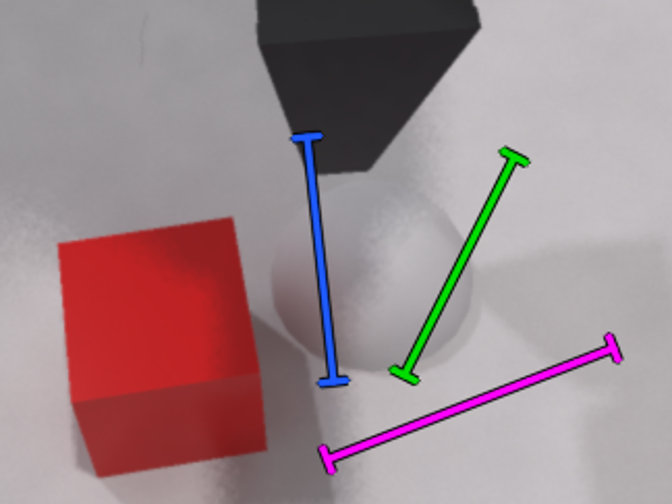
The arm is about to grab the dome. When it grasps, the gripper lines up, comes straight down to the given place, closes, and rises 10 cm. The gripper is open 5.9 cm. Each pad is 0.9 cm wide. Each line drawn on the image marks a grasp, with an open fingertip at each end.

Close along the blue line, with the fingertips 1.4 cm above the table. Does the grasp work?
No.
